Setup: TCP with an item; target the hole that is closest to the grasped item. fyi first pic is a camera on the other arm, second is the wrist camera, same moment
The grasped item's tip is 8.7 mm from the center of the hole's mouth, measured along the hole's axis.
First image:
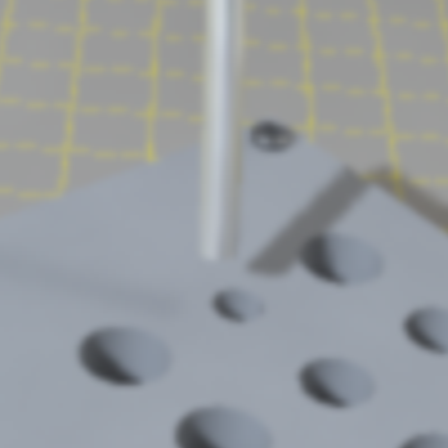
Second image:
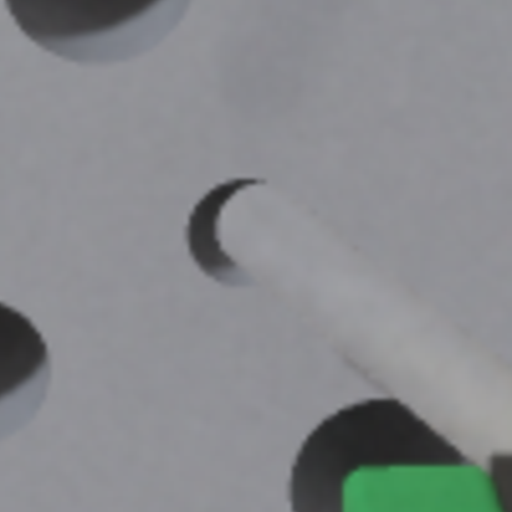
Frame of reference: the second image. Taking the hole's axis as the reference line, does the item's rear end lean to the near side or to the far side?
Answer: far side

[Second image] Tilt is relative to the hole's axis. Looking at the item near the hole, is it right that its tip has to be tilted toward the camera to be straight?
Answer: No

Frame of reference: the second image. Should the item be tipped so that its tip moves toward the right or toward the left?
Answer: Its tip should move toward the right.

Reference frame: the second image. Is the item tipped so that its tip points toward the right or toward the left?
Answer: Its tip points toward the left.

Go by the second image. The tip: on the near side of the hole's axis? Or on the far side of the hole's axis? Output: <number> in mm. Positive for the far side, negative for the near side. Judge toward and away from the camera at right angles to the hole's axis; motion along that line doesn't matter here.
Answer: -3.5

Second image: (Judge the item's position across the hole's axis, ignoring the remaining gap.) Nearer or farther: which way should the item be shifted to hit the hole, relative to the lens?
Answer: Farther
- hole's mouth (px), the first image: [238, 305]
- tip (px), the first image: [218, 254]
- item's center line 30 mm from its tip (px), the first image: [225, 31]
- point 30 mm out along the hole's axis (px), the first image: [263, 117]
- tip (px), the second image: [256, 224]
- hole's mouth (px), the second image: [244, 233]
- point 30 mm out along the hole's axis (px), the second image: [279, 414]
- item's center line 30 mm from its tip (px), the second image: [482, 405]
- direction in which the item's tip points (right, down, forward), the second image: [-0.33, -0.23, 0.91]
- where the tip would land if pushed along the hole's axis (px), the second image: [247, 179]
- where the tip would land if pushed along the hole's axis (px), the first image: [211, 305]

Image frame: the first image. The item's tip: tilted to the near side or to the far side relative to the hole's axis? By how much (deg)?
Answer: near side, 19°

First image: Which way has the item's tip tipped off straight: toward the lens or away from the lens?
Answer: Toward the lens, by 19°.
